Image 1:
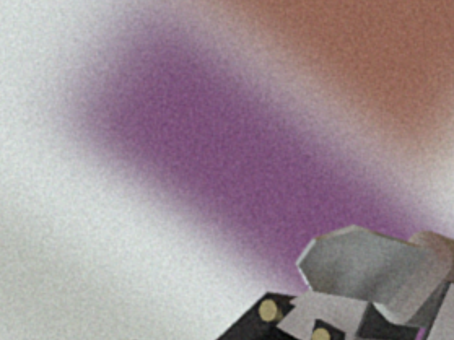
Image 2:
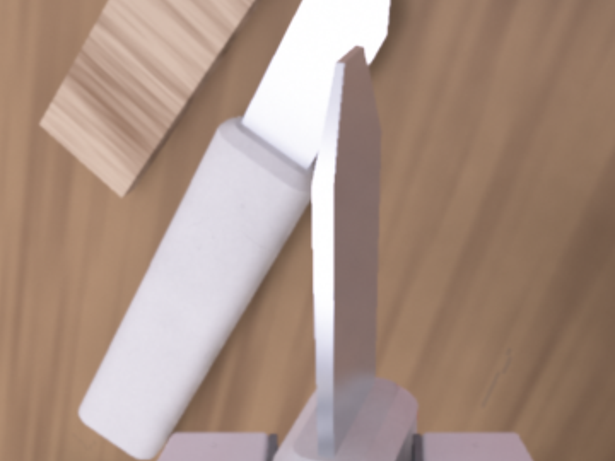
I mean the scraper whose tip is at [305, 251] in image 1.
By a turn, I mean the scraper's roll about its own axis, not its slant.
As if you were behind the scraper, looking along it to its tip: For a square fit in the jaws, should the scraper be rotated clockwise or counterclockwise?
clockwise
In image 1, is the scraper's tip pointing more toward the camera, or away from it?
toward
